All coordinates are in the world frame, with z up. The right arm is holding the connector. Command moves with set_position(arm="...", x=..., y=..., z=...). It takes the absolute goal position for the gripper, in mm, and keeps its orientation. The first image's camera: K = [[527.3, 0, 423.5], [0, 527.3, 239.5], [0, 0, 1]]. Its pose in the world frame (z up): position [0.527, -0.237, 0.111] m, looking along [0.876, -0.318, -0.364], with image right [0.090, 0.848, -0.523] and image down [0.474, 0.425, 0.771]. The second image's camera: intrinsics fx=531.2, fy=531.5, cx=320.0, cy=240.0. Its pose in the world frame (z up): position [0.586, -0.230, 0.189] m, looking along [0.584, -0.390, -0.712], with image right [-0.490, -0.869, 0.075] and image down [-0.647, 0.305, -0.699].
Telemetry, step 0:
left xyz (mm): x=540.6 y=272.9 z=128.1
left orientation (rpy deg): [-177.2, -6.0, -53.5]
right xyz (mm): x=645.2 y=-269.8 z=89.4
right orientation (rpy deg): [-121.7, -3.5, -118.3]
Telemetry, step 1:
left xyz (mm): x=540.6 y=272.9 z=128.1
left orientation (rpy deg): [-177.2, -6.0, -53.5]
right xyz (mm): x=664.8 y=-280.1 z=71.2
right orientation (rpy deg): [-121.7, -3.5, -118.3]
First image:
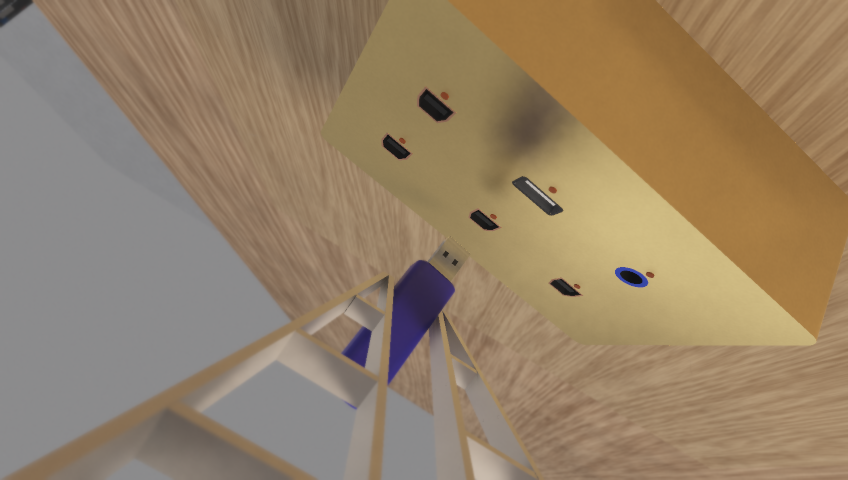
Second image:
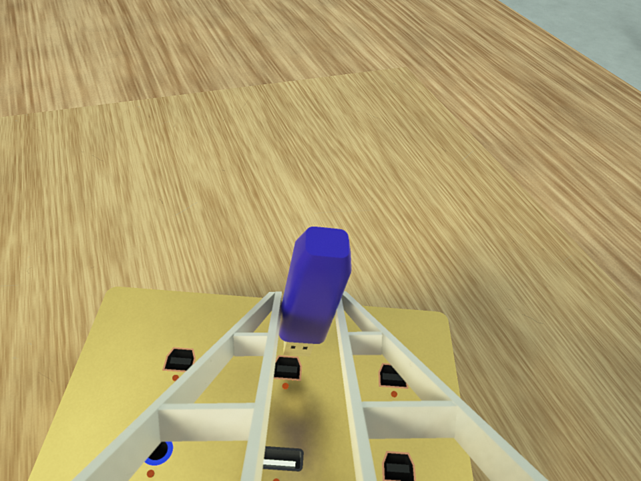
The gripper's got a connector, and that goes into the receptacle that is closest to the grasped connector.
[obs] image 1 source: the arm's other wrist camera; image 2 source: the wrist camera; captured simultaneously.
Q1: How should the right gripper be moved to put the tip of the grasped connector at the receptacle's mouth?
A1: set_position(arm="right", x=665.5, y=-277.6, z=58.8)
